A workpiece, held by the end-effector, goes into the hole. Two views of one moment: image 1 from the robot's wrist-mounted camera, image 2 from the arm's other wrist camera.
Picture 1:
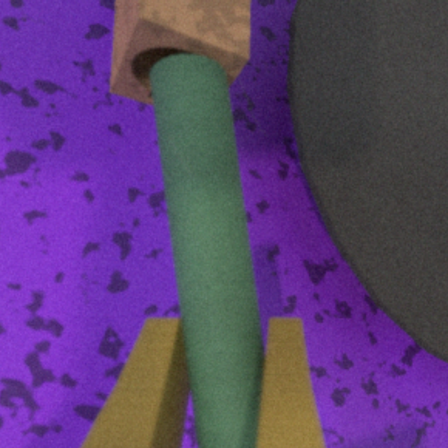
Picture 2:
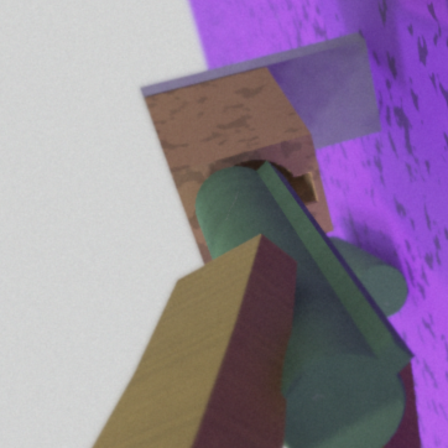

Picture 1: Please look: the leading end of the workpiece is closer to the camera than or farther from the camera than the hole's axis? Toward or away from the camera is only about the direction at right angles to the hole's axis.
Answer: closer
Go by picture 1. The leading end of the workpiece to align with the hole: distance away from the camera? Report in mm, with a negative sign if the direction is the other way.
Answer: 2
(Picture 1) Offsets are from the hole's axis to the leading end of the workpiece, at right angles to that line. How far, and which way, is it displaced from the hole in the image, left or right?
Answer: 2 mm right
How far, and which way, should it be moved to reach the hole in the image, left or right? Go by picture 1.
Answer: 2 mm left
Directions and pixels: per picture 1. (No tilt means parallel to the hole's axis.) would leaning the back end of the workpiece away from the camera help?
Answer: no
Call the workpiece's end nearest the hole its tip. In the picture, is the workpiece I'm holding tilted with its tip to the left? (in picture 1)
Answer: Yes
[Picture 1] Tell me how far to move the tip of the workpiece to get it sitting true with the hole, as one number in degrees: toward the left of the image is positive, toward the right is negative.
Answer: -9°
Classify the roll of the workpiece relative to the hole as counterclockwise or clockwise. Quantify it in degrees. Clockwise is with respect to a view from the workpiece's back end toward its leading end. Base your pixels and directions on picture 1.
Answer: 31 degrees counterclockwise
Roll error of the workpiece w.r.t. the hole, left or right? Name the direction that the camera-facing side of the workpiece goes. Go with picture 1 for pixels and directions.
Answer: left
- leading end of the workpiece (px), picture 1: (188, 75)
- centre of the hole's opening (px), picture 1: (176, 76)
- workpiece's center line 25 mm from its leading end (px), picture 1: (209, 234)
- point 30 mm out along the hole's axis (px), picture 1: (168, 261)
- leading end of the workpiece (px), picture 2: (237, 206)
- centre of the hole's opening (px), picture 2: (257, 203)
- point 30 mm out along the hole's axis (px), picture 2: (311, 317)
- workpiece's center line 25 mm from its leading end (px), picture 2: (270, 269)
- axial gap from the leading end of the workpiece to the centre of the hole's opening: 1 mm
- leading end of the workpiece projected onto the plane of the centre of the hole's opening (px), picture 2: (236, 202)
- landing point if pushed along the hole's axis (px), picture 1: (188, 69)
